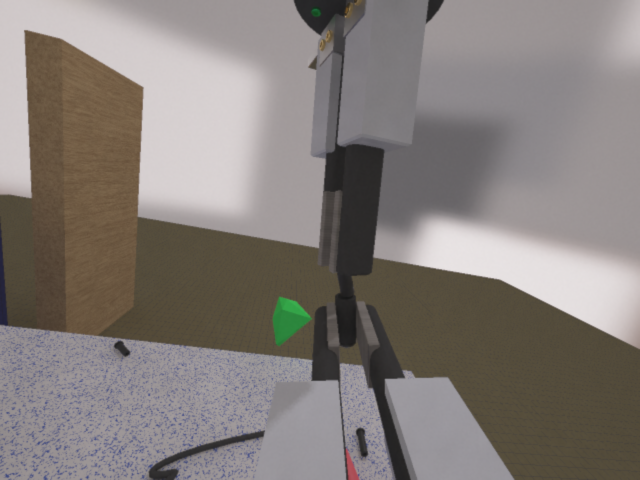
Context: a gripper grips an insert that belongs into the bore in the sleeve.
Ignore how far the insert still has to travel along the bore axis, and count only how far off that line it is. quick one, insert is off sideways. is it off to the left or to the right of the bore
to the right
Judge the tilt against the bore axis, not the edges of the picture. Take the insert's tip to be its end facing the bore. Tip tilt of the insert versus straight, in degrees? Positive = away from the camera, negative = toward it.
+8°
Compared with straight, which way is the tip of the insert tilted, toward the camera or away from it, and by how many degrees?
Away from the camera, 8°
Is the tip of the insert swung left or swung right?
It's swung right.
